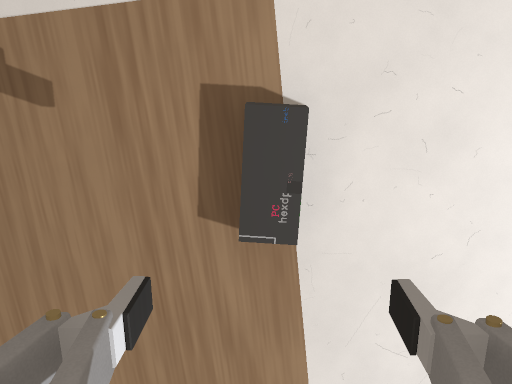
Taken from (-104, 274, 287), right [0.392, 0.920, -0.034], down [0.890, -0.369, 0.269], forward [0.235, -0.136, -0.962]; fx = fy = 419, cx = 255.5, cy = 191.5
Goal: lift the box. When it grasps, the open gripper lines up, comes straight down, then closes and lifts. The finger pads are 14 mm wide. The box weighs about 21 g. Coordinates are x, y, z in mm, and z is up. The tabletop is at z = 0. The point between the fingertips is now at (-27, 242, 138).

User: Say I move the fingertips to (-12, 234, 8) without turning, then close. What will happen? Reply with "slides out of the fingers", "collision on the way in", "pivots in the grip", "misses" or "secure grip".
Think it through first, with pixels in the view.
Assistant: Open fingertips: (202, 221) and (335, 221)
Their height above the table: 8 mm
Way in: clear.
The fingers overlap it by 15 mm from their tips.
Width at the pads: 40 mm
Once gripped, the pads press on it head-on.
Weight: about 21 g
Center of mass: (272, 173), 35 mm horizontally from the middle of where it's gripped
The pads can hold that.
Answer: secure grip

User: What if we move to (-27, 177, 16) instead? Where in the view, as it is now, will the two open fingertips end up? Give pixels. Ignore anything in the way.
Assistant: (118, 236) and (252, 237)

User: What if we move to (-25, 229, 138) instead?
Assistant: (127, 307) and (361, 311)
